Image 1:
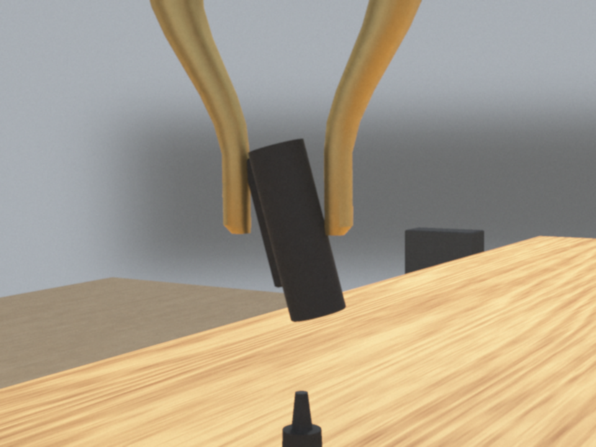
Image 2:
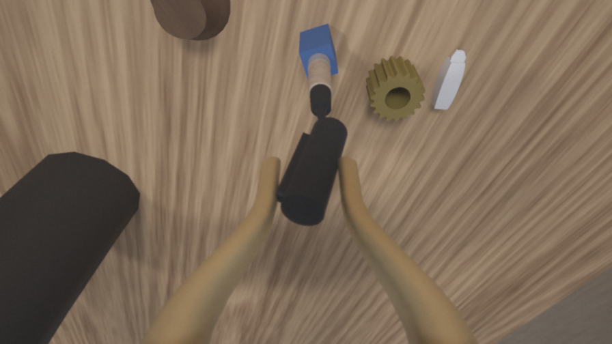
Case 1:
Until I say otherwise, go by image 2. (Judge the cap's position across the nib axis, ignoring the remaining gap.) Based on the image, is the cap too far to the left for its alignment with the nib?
No
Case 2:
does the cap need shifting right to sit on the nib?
no
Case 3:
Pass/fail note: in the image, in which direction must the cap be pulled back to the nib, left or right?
Left
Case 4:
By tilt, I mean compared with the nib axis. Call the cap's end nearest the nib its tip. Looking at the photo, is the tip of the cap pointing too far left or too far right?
It's pointing too far right.
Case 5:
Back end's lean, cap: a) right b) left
b
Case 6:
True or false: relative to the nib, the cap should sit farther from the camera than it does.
True
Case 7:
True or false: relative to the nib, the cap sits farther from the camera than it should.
False
